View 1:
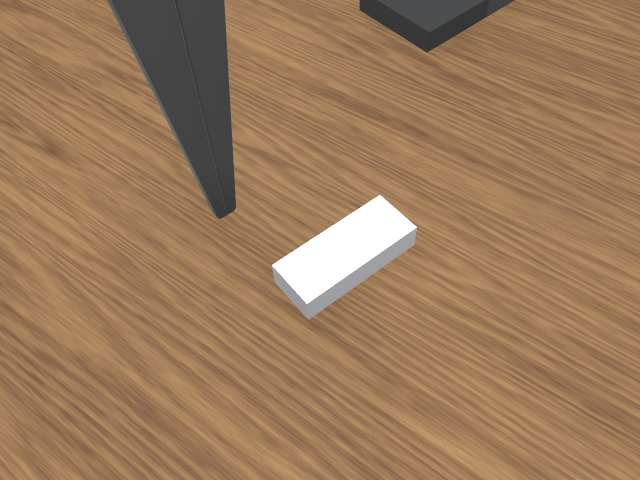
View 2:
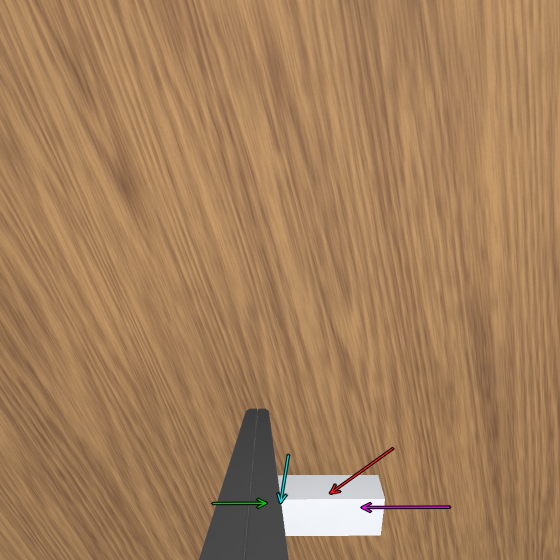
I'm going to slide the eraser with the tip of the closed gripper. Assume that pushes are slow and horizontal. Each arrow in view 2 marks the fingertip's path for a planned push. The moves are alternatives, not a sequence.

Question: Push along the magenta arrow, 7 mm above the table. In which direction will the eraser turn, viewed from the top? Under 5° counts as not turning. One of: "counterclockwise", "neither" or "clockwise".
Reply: neither

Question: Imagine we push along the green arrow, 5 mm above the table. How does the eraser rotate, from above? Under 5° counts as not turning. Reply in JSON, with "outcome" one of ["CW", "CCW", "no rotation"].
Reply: {"outcome": "no rotation"}
